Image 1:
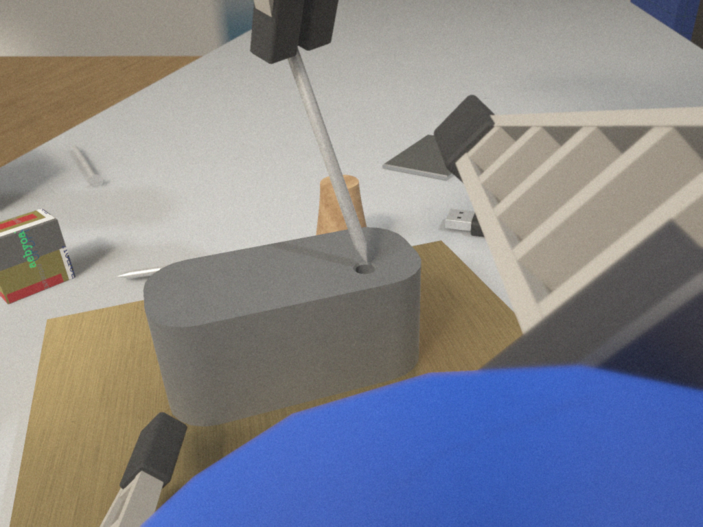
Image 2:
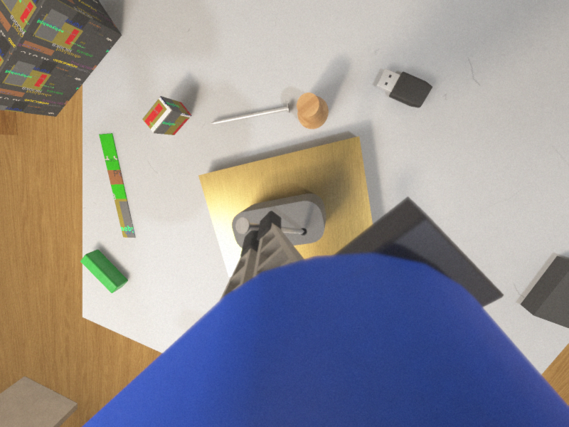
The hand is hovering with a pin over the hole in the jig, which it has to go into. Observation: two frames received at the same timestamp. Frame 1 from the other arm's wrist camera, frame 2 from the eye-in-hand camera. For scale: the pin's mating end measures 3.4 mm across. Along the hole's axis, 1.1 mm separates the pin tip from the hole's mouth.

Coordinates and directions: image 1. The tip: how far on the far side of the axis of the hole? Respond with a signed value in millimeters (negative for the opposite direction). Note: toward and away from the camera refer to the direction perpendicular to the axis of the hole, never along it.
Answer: 0.5
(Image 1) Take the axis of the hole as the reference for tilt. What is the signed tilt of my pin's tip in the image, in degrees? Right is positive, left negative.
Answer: 17°
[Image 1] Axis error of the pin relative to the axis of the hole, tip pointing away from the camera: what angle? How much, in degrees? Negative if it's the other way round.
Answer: -19
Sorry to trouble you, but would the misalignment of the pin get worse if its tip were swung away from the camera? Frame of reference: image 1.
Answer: No
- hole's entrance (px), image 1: (365, 267)
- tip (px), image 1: (366, 263)
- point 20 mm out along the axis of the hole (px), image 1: (363, 198)
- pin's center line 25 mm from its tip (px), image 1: (334, 172)
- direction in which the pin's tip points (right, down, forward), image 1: [0.33, 0.92, 0.19]
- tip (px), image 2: (303, 231)
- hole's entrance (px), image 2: (303, 231)
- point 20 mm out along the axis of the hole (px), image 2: (299, 241)
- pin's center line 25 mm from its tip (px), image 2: (289, 230)
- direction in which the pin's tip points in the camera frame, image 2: [0.45, 0.11, 0.88]
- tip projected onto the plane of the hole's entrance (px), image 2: (304, 231)
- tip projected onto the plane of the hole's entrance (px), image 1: (366, 266)
